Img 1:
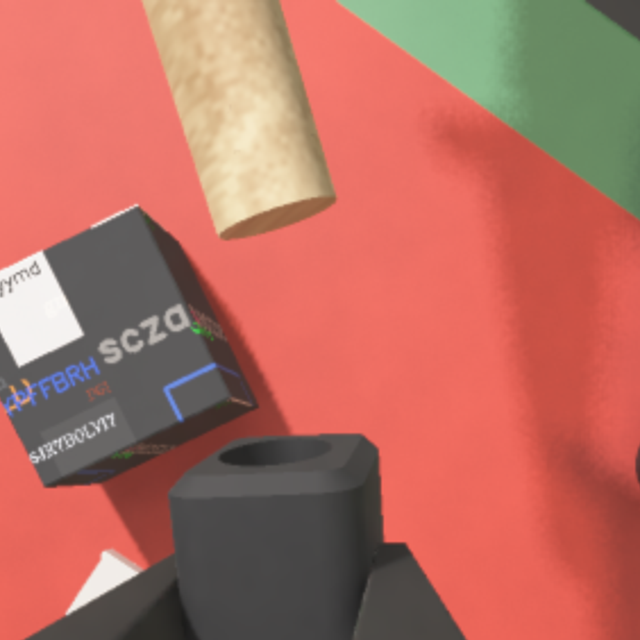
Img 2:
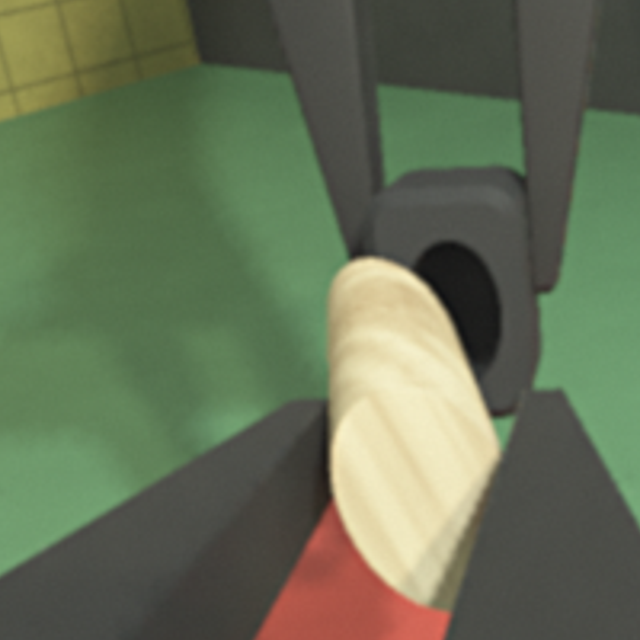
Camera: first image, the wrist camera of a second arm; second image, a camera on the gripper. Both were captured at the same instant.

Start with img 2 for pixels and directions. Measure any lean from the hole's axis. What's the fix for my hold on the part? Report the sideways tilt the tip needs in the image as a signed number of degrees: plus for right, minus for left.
13°
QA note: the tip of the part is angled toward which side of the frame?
Left
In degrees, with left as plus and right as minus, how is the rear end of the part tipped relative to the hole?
-13°
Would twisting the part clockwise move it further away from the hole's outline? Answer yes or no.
No
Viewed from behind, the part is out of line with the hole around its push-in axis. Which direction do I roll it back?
Clockwise
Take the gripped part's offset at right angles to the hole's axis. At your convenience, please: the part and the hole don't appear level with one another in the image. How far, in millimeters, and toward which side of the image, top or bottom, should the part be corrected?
Toward the bottom, 4.2 mm
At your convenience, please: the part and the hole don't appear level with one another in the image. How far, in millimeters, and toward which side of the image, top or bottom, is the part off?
Toward the top, 4.2 mm
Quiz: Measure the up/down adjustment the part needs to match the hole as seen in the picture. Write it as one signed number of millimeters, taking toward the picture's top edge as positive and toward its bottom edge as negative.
-4.2 mm
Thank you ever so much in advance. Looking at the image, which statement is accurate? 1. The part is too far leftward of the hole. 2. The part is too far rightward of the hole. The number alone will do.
1
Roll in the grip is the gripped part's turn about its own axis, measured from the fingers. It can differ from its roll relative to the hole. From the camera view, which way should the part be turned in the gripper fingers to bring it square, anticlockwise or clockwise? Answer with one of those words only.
clockwise
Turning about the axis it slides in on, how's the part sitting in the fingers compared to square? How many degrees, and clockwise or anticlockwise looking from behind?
23 degrees anticlockwise
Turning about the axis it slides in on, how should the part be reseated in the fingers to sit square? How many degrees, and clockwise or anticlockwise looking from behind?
23 degrees clockwise
